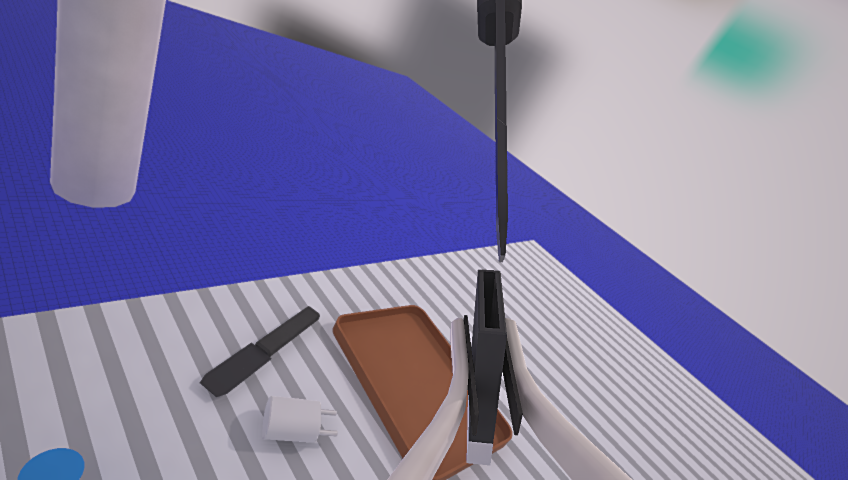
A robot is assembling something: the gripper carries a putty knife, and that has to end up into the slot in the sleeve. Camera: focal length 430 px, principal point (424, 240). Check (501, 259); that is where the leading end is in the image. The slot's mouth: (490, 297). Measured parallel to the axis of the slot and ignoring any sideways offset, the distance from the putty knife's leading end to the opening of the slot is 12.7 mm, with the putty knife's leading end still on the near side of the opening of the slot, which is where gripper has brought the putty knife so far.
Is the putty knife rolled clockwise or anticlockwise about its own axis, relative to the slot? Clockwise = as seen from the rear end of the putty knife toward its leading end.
clockwise

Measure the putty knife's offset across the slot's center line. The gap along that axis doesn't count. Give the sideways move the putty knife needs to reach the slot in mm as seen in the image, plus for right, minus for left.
-1.7 mm

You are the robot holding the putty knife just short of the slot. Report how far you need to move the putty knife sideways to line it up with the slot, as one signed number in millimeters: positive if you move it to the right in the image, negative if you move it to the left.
-1.7 mm

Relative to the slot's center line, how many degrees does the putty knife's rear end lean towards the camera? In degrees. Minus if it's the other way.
-33

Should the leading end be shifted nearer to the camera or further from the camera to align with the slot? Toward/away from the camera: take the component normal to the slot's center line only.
further

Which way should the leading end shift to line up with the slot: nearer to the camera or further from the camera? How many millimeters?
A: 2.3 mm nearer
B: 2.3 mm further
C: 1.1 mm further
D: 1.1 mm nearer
B

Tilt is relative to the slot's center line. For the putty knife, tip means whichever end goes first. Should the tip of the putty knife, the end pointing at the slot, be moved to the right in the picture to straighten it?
No

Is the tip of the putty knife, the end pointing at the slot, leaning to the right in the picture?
Yes

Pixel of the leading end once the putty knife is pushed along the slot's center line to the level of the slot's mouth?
(497, 303)

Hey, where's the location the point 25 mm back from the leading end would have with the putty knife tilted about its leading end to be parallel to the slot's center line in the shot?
(513, 157)

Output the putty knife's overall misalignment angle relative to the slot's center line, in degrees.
34
